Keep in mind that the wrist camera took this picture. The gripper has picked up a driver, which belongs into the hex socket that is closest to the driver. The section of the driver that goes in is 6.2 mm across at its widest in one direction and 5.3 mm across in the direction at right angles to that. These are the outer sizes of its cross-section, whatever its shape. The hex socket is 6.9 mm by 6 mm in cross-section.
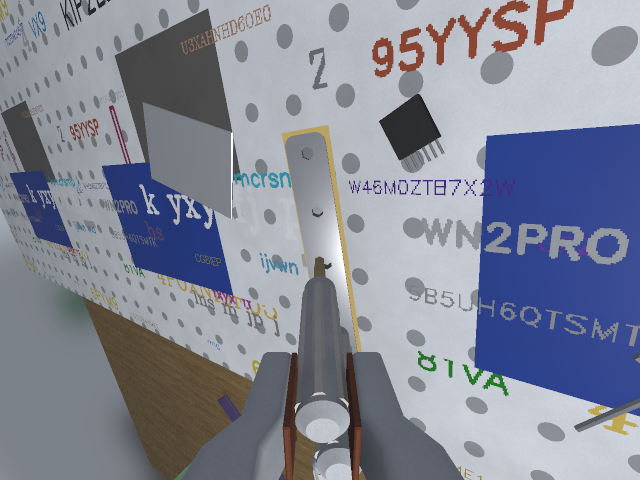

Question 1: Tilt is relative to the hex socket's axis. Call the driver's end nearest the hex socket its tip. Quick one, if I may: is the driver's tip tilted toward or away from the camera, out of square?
Toward

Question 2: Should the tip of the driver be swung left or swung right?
It should be swung right.

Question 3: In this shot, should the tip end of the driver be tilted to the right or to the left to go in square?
It should be tilted to the right.

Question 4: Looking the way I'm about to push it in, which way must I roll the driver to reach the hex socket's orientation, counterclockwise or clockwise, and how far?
Counterclockwise, 9°.

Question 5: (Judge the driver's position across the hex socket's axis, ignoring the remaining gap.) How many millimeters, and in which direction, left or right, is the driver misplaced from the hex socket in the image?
4.2 mm, left

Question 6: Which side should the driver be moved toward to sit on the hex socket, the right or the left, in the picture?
right

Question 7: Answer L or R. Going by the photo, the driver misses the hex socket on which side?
L

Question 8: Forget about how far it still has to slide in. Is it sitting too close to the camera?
Yes

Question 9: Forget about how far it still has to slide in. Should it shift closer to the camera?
No
